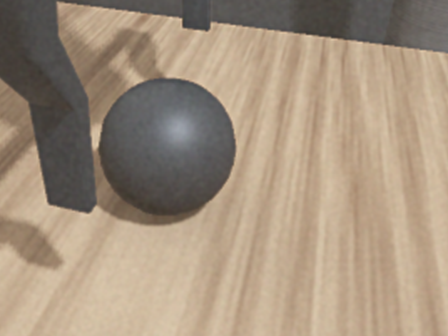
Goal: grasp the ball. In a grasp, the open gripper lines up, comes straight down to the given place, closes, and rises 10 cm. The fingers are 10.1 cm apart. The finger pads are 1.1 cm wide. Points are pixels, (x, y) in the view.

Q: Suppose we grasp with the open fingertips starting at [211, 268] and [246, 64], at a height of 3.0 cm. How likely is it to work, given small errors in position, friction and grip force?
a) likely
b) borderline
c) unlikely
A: c
